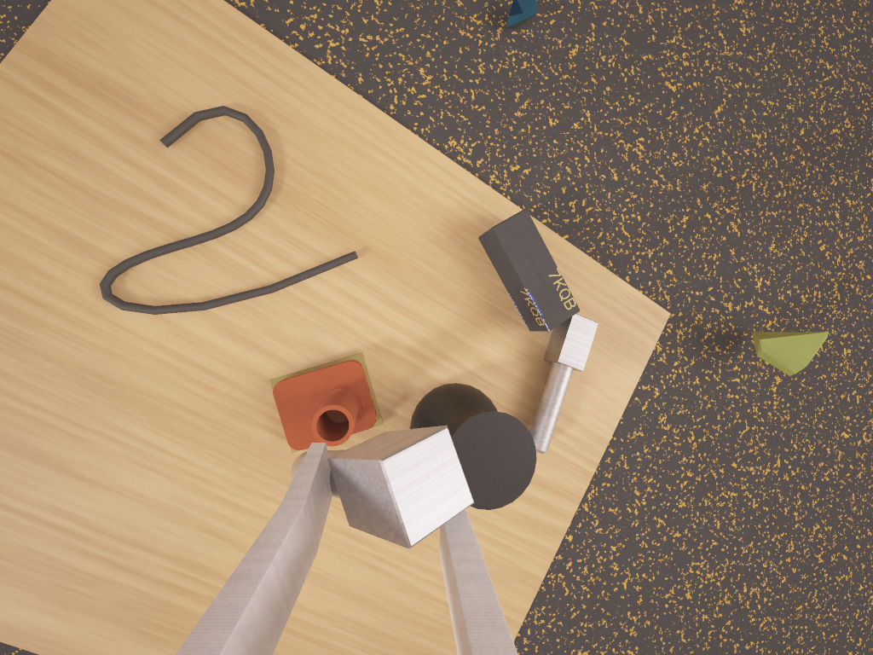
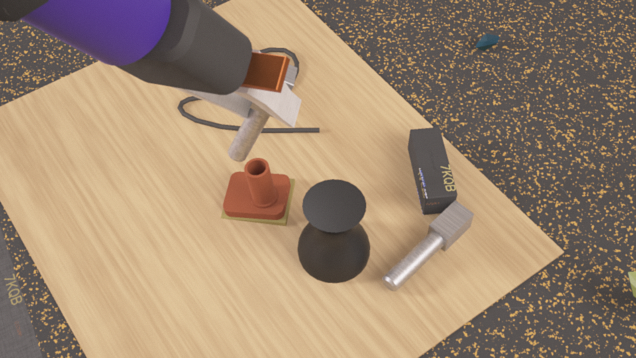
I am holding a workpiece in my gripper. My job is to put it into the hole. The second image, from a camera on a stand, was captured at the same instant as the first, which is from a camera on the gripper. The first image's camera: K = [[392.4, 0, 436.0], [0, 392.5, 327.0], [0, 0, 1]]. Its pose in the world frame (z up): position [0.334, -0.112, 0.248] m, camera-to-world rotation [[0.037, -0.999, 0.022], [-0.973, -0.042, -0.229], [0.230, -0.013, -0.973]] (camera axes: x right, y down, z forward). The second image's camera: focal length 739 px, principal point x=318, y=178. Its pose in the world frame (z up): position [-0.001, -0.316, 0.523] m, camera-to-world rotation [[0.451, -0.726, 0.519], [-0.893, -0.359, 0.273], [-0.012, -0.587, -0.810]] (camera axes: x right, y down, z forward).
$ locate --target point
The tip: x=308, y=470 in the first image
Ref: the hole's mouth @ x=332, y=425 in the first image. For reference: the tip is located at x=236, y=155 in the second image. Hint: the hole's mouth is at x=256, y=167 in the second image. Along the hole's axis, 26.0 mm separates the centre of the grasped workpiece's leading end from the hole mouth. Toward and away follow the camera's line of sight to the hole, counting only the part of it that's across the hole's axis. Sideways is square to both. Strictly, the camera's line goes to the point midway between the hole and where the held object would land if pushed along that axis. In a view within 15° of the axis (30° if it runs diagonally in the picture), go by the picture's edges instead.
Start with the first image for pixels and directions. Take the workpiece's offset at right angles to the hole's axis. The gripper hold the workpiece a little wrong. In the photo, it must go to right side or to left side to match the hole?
Right side
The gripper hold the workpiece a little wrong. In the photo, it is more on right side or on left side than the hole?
Left side
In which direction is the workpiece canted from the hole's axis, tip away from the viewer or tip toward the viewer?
Away
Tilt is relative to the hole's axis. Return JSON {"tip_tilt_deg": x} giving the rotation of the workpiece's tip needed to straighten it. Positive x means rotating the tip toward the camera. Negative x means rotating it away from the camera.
{"tip_tilt_deg": 26}
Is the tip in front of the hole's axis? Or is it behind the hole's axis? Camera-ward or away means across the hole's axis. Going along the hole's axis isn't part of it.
Behind
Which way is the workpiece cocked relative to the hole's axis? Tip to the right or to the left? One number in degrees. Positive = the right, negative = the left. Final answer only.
-16
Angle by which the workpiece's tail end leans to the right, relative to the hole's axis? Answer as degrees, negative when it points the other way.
16
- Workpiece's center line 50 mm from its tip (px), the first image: x=355, y=474
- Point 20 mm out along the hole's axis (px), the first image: x=327, y=437
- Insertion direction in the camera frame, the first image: [-0.15, -0.01, 0.99]
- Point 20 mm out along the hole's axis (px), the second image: x=252, y=152
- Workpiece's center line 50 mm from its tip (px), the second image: x=259, y=112
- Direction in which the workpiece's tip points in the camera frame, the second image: [-0.42, 0.59, 0.69]
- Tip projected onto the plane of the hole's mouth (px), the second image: x=242, y=176
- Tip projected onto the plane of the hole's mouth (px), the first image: x=318, y=449
